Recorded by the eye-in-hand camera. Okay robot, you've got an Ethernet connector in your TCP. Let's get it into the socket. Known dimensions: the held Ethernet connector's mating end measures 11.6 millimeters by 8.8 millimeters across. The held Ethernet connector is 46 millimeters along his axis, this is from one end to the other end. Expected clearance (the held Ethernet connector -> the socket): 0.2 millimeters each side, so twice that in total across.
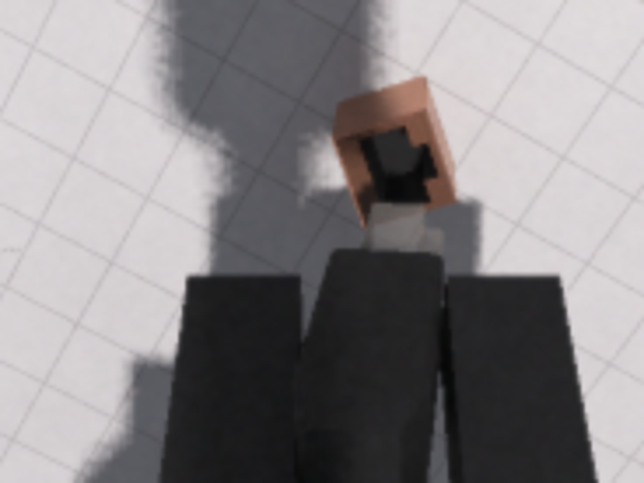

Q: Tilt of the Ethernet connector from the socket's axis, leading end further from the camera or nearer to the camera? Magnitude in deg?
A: 4° nearer

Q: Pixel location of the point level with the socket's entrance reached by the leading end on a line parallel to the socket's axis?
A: (400, 193)

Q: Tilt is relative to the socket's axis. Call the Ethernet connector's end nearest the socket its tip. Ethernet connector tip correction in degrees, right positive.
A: -5

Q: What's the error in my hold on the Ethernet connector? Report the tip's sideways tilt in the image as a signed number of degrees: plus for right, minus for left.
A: 5°

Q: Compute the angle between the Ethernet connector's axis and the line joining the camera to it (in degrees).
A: 28

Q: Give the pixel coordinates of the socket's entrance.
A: (394, 171)

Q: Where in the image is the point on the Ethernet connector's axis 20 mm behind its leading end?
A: (382, 327)

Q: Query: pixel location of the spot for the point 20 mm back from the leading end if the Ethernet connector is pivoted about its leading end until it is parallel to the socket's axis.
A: (396, 317)

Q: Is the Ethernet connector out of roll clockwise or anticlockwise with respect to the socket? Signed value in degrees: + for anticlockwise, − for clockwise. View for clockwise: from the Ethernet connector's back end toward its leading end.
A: -19

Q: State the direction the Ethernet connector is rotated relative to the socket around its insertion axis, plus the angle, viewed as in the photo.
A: clockwise, 19°

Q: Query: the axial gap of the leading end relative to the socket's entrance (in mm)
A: 17

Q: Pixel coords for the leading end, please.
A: (398, 244)

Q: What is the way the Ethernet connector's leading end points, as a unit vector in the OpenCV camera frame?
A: [0.13, -0.41, 0.90]

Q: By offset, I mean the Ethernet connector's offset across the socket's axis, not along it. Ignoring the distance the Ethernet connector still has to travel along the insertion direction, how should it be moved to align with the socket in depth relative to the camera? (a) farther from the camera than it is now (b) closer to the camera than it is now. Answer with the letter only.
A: b

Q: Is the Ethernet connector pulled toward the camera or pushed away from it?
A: pushed

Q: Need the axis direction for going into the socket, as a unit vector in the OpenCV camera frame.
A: [0.05, -0.34, 0.94]
